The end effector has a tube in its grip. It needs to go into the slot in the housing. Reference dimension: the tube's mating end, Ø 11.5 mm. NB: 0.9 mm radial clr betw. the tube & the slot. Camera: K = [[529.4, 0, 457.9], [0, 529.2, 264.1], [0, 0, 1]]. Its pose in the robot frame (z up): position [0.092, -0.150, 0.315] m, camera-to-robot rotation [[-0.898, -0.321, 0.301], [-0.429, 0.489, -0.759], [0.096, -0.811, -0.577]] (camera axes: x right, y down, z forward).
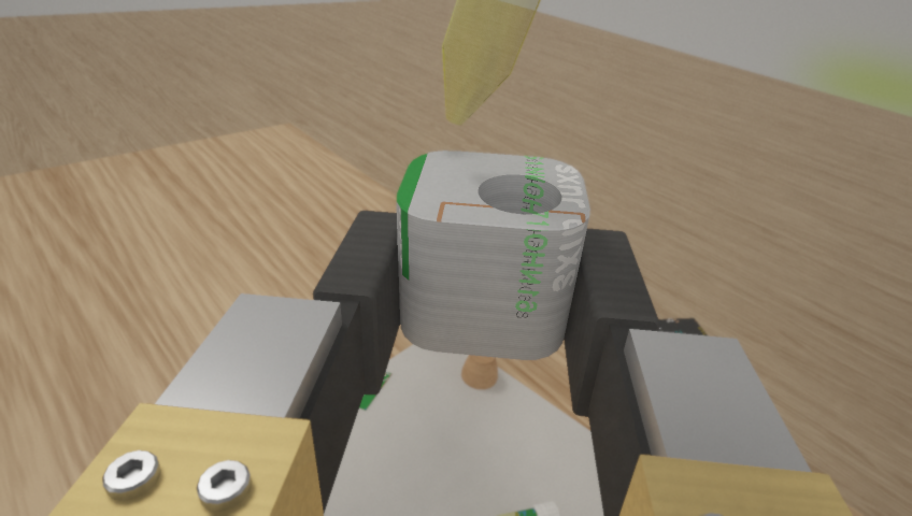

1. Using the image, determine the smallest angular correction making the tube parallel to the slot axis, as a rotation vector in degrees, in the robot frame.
[-9, 15, 0]
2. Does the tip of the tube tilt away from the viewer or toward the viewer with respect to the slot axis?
Toward
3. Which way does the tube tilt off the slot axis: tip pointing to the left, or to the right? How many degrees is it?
Left, 18 degrees
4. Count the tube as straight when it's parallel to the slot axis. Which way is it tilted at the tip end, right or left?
left
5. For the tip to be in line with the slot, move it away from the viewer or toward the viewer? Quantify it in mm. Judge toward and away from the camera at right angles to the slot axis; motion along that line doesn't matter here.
Toward, 8.8 mm
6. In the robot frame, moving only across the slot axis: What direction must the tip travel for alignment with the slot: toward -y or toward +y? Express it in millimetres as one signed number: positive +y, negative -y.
4.0
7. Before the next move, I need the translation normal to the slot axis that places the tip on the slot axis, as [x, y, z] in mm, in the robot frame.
[-13.8, 4.0, 0.6]
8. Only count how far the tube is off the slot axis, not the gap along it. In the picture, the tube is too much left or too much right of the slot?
Too much left
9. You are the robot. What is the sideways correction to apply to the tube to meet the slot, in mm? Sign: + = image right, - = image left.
+11.5 mm
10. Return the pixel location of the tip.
x=454, y=121
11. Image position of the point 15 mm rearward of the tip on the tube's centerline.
x=488, y=29
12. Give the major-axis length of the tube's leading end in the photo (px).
17 px
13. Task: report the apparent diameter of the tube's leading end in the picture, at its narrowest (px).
5 px
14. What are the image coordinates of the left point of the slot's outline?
x=478, y=190
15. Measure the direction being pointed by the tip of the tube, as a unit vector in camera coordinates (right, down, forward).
[-0.34, 0.78, 0.52]
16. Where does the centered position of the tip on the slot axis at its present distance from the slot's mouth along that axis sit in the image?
x=525, y=146
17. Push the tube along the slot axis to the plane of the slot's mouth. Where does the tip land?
x=452, y=165
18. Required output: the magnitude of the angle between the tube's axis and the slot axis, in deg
18 degrees
